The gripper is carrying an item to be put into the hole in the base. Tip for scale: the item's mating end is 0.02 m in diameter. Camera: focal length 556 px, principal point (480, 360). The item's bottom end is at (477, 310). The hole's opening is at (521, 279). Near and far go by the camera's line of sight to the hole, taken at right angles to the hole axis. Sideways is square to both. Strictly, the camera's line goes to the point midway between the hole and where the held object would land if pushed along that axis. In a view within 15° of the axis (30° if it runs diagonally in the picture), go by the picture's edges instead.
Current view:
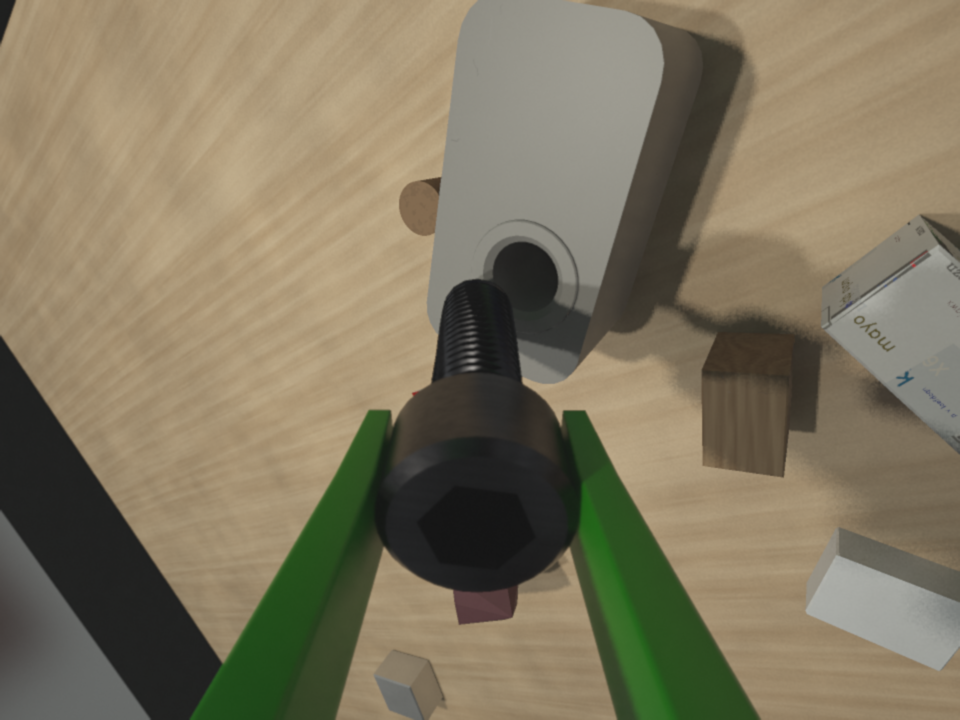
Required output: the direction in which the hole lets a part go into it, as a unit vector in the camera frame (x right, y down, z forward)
[0.49, -0.40, 0.78]

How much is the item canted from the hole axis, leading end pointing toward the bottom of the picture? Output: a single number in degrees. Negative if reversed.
-18.7

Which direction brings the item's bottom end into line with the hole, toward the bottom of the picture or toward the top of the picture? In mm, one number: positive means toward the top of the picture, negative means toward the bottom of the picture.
0.5

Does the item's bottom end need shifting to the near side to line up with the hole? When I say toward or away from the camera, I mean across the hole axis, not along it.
Yes

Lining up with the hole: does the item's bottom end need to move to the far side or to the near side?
Near side

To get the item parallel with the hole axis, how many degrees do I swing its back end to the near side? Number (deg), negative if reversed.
-23.0

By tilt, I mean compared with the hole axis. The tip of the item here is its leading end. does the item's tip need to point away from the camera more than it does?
no

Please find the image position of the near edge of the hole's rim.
(549, 261)

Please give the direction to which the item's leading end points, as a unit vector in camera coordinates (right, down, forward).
[0.00, -0.47, 0.88]

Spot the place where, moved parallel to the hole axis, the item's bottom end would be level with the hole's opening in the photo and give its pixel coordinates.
(489, 303)

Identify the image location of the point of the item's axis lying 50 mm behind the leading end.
(477, 407)
